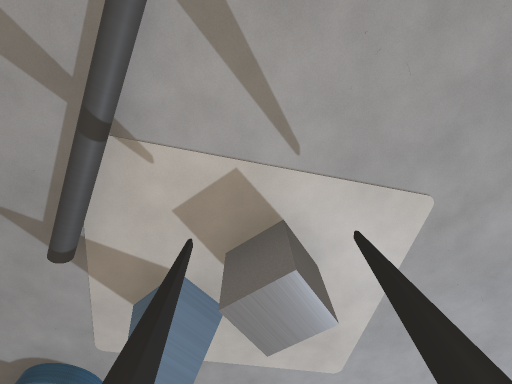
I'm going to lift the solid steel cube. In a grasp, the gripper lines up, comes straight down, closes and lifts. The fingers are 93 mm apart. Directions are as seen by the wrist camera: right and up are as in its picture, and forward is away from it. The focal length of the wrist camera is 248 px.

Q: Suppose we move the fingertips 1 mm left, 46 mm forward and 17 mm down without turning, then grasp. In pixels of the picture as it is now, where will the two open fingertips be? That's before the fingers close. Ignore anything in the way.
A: [207, 252] and [329, 246]

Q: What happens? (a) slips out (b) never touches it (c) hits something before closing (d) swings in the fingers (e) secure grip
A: a

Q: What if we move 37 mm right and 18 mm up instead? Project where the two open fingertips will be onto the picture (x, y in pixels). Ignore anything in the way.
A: [256, 211] and [417, 203]

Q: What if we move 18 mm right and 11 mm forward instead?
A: [225, 238] and [374, 231]

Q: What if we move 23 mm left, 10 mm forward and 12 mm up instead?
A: [159, 220] and [310, 213]

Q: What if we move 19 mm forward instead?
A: [200, 236] and [342, 229]

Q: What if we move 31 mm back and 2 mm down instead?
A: [175, 260] and [380, 250]

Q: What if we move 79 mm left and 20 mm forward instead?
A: [79, 236] and [222, 229]
